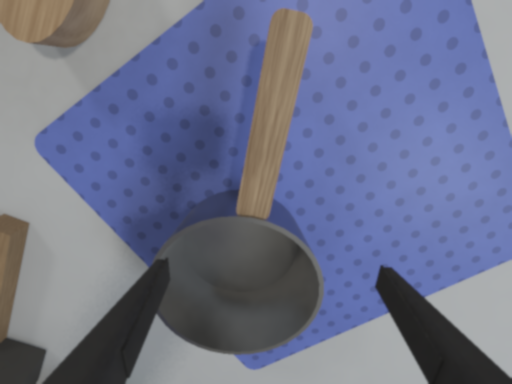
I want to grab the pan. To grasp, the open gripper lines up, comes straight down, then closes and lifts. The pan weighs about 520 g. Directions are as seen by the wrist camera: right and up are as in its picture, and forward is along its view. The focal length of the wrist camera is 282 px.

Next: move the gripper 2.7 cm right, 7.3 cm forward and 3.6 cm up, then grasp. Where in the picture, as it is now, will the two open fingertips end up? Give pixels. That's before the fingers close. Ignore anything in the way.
(245, 182) and (370, 187)

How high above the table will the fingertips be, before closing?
5.4 cm

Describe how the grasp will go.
A finger hits the pan on the way in.

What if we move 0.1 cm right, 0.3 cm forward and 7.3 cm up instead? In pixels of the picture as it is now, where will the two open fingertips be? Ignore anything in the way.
(175, 84) and (377, 93)

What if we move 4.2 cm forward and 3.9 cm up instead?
(193, 175) and (344, 181)

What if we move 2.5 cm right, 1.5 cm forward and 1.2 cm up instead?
(235, 233) and (418, 239)

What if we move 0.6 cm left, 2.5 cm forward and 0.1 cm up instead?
(173, 252) and (343, 258)

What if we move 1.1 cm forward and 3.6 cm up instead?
(177, 178) and (365, 185)

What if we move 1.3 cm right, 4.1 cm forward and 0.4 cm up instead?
(217, 241) and (368, 246)

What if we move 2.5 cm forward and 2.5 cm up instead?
(185, 201) and (355, 208)

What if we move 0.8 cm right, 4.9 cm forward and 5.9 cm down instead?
(211, 348) and (354, 353)
